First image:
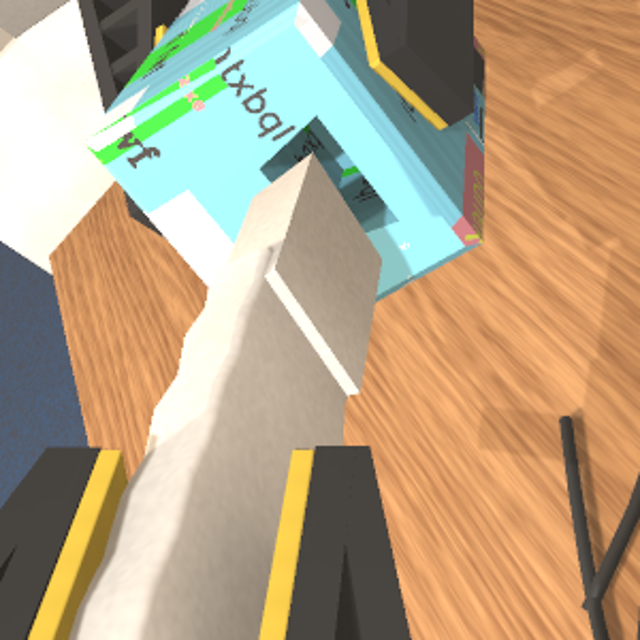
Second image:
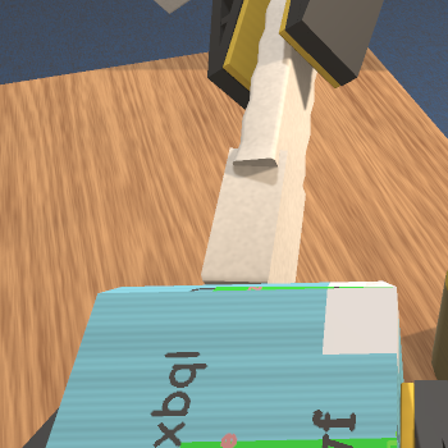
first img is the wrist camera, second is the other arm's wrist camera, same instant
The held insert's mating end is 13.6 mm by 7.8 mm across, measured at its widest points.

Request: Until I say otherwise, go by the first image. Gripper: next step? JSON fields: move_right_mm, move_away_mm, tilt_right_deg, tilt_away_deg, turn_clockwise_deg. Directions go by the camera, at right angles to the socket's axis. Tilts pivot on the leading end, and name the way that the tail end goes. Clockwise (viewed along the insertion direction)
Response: {"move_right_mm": 0.1, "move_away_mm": 0.1, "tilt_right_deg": 0, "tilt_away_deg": 0, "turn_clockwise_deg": -6}
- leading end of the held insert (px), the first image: (315, 219)
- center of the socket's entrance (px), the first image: (324, 189)
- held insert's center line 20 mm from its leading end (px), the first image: (278, 349)
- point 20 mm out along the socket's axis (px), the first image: (292, 304)
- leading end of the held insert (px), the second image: (249, 303)
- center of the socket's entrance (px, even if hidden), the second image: (241, 352)
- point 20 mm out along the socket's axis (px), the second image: (264, 211)
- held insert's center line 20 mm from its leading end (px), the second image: (270, 175)
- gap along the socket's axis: 6.2 mm
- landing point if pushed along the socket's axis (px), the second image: (241, 352)
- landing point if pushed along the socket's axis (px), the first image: (324, 188)
